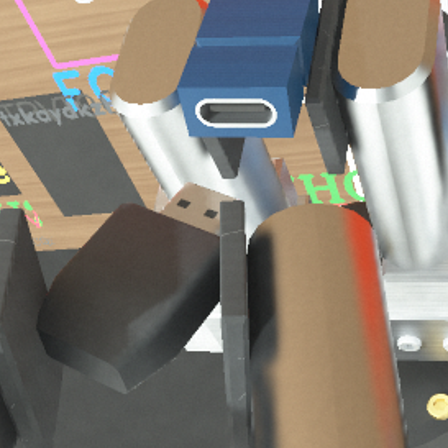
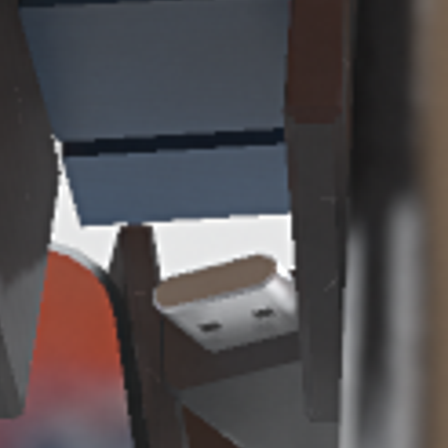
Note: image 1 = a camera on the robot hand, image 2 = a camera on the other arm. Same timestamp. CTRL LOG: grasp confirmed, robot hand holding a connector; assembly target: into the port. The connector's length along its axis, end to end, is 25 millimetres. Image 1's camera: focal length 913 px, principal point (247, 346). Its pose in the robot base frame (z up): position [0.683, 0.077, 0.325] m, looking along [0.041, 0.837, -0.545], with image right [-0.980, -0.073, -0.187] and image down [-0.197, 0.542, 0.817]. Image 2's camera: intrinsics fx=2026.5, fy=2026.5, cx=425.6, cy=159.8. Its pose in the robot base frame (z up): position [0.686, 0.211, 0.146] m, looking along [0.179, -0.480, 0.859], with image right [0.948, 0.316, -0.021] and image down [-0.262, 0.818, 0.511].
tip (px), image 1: (215, 196)
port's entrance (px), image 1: (235, 113)
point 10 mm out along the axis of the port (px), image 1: (217, 170)
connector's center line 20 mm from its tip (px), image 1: (108, 325)
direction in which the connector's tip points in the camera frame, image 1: [0.53, -0.73, 0.44]
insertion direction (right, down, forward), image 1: [0.19, -0.79, 0.58]
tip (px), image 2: (212, 281)
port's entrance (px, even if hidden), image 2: (197, 161)
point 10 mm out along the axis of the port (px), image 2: (210, 239)
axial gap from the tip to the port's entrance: 13 mm
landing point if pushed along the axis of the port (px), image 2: (197, 185)
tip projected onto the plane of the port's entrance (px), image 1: (238, 123)
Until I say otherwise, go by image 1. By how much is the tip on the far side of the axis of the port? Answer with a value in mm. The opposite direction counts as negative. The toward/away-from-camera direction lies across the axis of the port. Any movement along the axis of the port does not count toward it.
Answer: +1
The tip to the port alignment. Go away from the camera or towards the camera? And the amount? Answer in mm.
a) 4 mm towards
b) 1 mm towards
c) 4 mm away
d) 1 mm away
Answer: b
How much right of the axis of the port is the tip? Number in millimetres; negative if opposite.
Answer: +1
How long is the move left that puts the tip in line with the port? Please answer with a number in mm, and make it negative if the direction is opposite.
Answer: +1
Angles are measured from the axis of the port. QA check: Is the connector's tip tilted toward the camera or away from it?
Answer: The tip is tilted 10° toward the camera.
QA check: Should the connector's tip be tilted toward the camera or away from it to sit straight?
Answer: The tip should be tilted 10° away from the camera.
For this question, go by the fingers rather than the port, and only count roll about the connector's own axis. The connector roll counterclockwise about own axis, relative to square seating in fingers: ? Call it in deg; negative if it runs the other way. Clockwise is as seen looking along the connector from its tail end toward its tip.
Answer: +8
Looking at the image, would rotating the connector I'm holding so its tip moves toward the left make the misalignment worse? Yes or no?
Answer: No
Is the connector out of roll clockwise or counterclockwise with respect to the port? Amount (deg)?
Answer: clockwise, 1°
